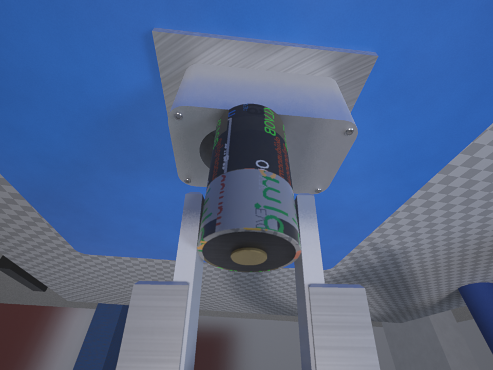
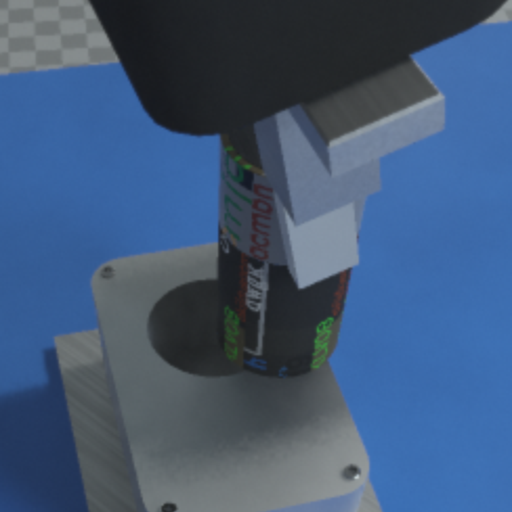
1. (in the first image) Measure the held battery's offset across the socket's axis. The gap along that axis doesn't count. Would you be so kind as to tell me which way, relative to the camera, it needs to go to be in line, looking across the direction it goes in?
Away from the camera
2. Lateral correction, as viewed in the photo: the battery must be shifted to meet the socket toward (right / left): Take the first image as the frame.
Left
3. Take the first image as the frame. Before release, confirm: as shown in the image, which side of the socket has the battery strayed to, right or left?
Right
